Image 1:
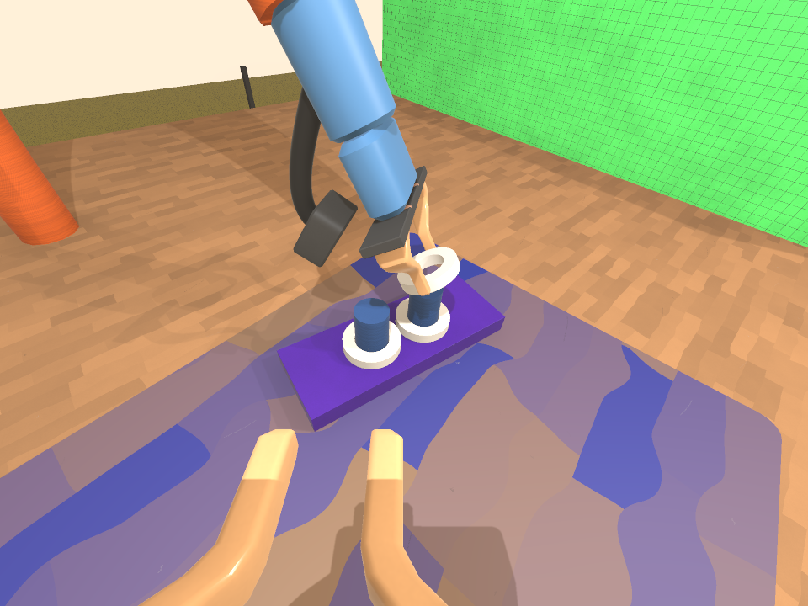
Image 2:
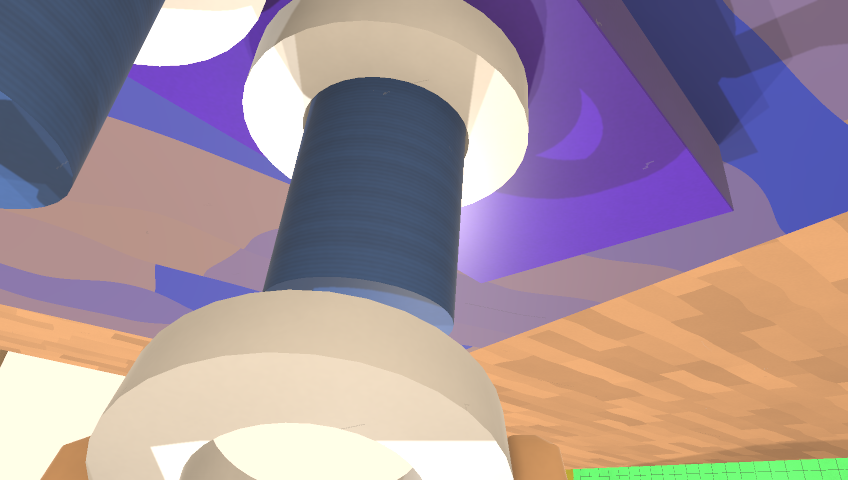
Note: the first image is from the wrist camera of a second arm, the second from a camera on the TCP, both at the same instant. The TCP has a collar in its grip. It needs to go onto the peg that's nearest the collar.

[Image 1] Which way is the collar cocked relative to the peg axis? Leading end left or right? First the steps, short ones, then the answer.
Leading end at (430, 275)
10 mm back along its center line: (425, 263)
If it were straight, that would be at (432, 264)
The difference has a component of 6.8 px left
At about 1.46 px/mm, that's 6.8 / 1.46 = 4.7 mm
Its rear end leans asin(4.7 / 10) = 28° that way, so its leading end points right
So: Right
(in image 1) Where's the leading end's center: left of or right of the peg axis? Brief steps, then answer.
Leading end at (430, 275), peg at (426, 287)
Gap along the axis ≈ 14.1 mm
Pushed straight on, it lands at (428, 290)
Its miss has a component of 2.1 px right
Scale that way ≈ 1.36 px/mm
Offset = 2.1 / 1.36 = 1.5 mm
So: Right
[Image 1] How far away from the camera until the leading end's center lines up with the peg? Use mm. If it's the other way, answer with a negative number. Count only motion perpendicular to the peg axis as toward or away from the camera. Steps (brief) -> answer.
Image 1: leading end at (430, 275), peg at (426, 287)
Image 2: leading end at (319, 433), peg at (357, 318)
Let g be the gap along the axis, d the offset away from image 1's camera, and s the offset to the right in image 1
s ≈ 1.5 mm
In image 1 it looks 8.7 mm out along the axis: 0.74 g + 0.67 d = 8.7
In image 2 it looks -2.4 mm across the axis (right is positive): 0.98 d + 0.18 s = -2.4
Solving: g = 14.2 mm, d = -2.7 mm
So: 2.7
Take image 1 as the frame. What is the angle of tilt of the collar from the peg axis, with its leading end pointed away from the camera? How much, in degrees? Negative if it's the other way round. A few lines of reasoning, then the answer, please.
Leading end at (430, 275)
10 mm back along its center line: (425, 263)
If it were straight, that would be at (432, 264)
The difference has a component of 0.8 px away from the camera
At about 0.9 px/mm, that's 0.8 / 0.9 = 0.9 mm
Its rear end leans asin(0.9 / 10) = 5° that way, so its leading end points toward the camera
So: -5
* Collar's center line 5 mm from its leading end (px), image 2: (311, 471)
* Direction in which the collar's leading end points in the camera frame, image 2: [0.00, -0.54, 0.84]
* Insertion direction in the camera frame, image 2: [0.09, -0.87, 0.49]
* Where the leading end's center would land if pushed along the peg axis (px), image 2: (338, 321)
